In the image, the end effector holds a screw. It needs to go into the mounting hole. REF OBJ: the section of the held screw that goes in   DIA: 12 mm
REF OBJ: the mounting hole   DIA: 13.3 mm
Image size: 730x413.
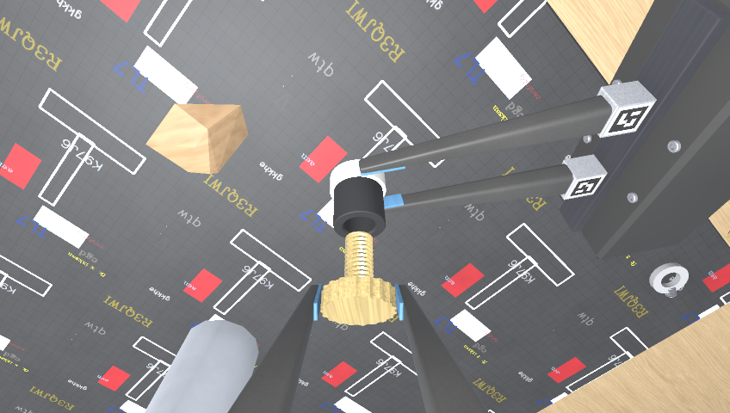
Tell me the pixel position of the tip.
(358, 238)
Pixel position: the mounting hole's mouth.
(359, 226)
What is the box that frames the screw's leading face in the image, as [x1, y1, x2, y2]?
[345, 230, 372, 245]
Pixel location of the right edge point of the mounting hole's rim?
(375, 226)
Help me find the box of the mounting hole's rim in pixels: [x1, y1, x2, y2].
[343, 217, 375, 235]
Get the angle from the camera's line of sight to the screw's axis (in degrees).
58 degrees
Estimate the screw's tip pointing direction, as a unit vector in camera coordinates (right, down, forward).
[-0.01, -0.80, 0.59]
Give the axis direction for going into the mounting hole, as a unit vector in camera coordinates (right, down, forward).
[-0.04, -0.80, 0.59]
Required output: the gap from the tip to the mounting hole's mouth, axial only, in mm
2.2 mm
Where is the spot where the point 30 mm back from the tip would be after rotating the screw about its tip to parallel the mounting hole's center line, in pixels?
(361, 305)
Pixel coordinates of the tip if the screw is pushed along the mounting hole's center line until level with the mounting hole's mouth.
(358, 233)
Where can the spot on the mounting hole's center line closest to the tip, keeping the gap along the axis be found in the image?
(359, 231)
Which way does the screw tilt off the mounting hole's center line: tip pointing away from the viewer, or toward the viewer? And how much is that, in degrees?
0 degrees
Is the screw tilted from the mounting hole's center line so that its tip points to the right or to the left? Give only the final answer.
Right
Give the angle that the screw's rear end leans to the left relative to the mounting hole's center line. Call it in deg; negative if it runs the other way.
2
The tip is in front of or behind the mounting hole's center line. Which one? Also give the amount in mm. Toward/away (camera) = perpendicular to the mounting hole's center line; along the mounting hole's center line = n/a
Behind, 5.3 mm
